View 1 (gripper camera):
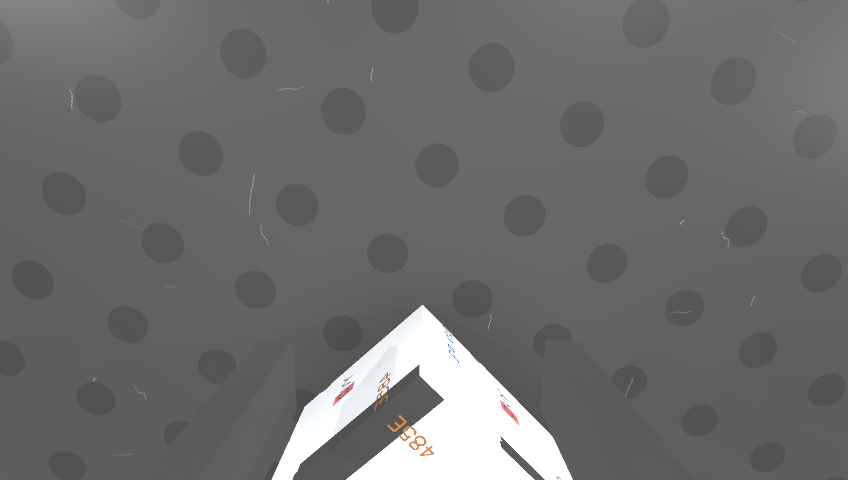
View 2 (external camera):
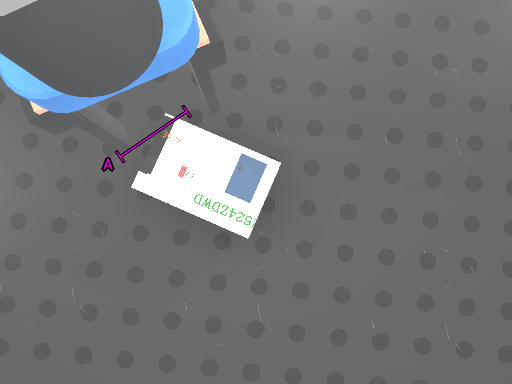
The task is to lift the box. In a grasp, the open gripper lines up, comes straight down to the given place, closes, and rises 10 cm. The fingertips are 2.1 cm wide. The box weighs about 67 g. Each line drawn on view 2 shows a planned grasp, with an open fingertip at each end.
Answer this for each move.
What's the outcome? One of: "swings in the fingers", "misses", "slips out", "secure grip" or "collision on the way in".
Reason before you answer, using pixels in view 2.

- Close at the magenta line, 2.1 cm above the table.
Open fingertips: (120, 156) and (186, 111)
Way in: clear.
The fingers overlap it by 2.3 cm from their tips.
They meet a corner or a slope.
That's too steep for friction to hold.
Answer: slips out
